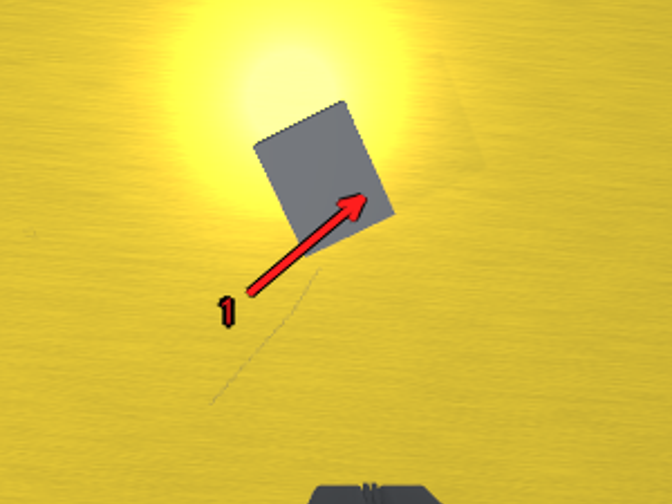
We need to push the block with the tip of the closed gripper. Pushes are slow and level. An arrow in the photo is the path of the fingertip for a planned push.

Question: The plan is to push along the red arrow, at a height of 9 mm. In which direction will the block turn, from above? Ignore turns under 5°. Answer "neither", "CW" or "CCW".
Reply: CCW
